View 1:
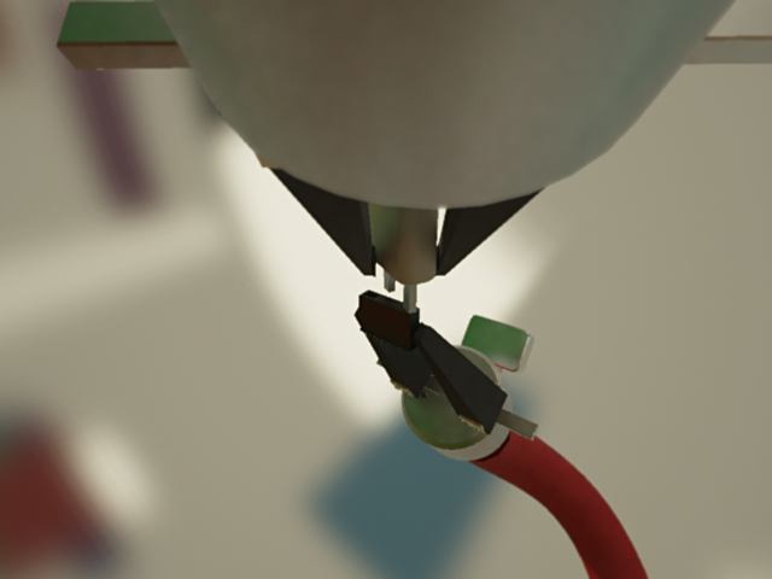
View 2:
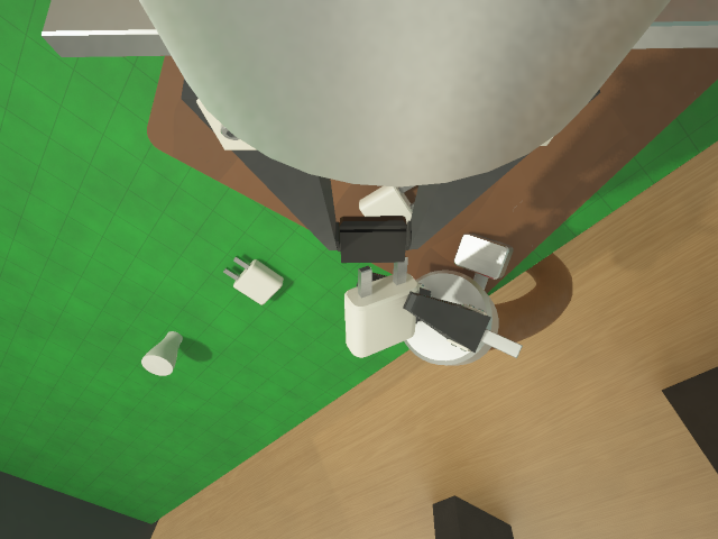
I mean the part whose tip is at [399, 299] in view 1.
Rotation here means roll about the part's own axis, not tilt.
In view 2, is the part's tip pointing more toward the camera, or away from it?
toward
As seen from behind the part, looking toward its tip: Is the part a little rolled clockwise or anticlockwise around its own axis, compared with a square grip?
anticlockwise
